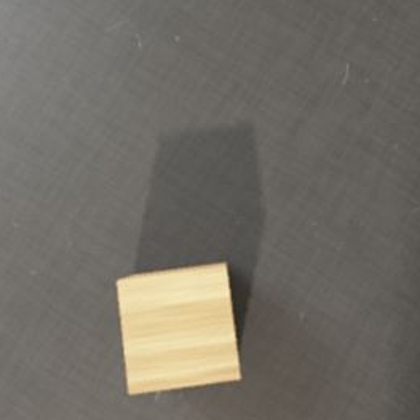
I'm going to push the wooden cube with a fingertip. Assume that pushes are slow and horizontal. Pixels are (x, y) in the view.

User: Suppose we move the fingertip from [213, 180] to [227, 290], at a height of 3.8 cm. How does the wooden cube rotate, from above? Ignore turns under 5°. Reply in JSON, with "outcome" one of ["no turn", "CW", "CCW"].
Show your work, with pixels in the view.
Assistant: In the view, it goes mostly down.
The center of mass is at [181, 322]. Projected to the push's height, it's at [179, 326].
The push's line passes right of the center of mass.
Pushing down, right of the center of mass, turns it clockwise.
Answer: {"outcome": "CW"}
